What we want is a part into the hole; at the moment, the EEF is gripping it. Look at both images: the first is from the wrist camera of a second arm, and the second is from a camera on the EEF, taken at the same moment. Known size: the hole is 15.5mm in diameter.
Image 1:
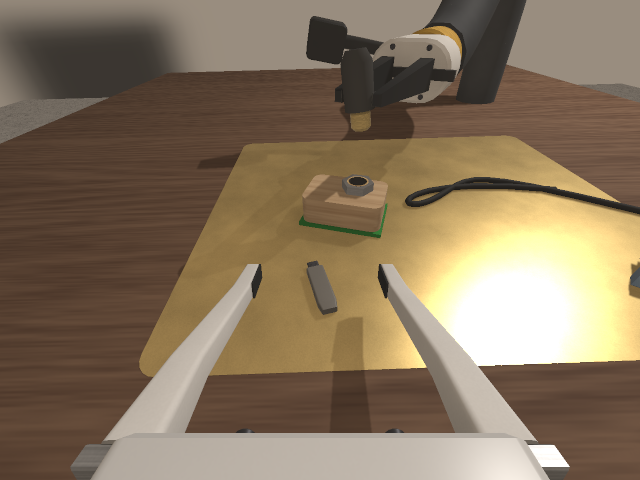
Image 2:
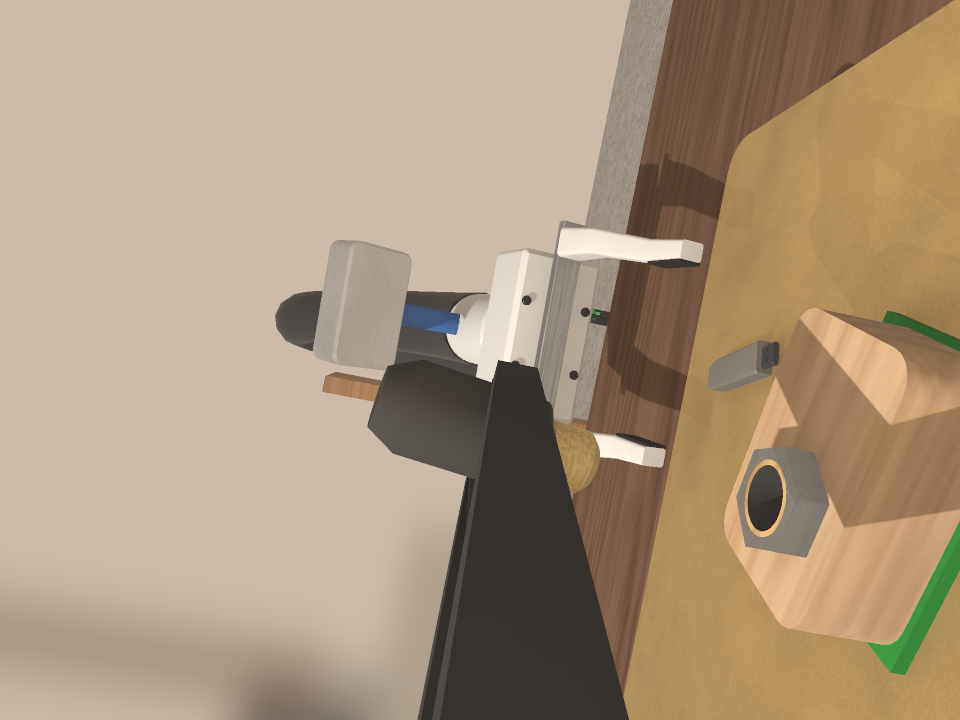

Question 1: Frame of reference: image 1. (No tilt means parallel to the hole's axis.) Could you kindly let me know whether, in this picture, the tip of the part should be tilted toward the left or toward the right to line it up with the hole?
The tip should be tilted toward the left.
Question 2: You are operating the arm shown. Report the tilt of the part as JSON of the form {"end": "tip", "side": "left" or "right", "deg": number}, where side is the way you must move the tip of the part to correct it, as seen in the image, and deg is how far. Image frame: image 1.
{"end": "tip", "side": "left", "deg": 8}
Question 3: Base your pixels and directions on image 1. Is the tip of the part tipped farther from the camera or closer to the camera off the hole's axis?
Closer
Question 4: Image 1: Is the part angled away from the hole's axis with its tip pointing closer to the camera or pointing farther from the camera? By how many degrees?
Closer, 4°
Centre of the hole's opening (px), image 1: (357, 181)
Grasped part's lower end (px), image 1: (361, 129)
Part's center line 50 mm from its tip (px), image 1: (355, 50)
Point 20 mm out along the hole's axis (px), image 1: (359, 158)
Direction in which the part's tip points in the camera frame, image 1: [0.16, 0.82, 0.56]
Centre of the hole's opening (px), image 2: (764, 497)
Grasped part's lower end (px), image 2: (589, 465)
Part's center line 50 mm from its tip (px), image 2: (380, 397)
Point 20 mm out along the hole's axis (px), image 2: (683, 482)
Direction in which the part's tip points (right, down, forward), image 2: [0.93, 0.32, 0.17]
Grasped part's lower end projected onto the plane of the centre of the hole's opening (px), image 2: (764, 497)
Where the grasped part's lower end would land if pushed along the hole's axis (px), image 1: (357, 181)
